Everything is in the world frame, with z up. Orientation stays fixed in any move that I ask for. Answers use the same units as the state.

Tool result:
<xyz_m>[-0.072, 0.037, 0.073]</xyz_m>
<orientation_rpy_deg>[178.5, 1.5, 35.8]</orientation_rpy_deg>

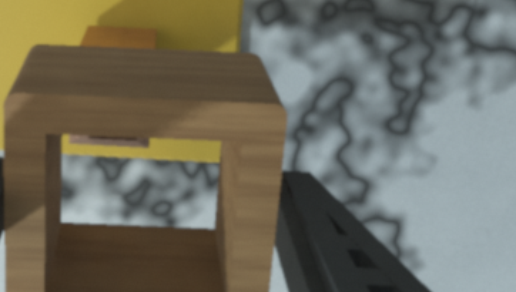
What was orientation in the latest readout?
[178.5, 1.5, 35.8]
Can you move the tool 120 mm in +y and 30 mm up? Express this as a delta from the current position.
[0.000, 0.120, 0.030]
